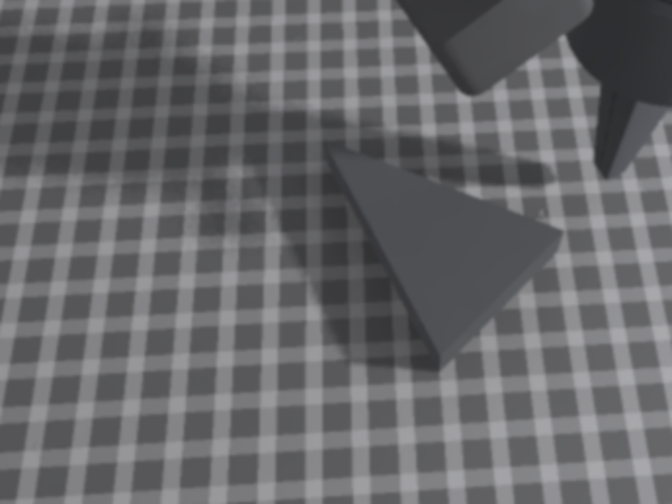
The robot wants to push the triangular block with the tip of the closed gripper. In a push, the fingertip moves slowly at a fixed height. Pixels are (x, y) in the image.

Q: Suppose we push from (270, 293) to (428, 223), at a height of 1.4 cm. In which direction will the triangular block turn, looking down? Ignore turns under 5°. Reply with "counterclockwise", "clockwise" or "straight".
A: clockwise
